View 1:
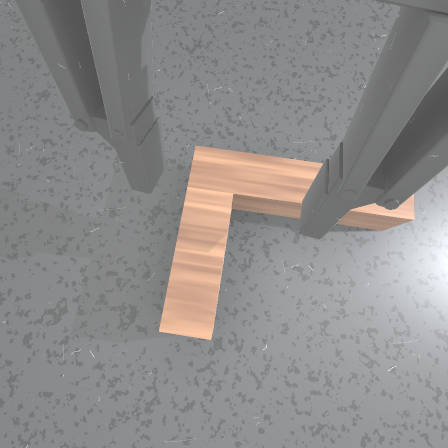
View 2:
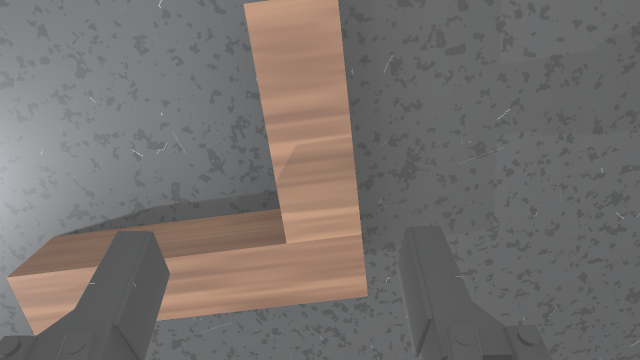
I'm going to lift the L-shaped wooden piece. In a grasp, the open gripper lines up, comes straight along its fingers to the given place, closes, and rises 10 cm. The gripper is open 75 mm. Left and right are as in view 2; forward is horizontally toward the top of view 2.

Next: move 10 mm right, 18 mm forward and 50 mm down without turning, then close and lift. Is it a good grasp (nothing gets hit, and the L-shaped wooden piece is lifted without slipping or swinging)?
Yes.

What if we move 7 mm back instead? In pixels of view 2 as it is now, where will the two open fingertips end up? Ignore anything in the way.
(165, 272) and (399, 268)

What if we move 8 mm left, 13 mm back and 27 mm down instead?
(170, 243) and (364, 240)
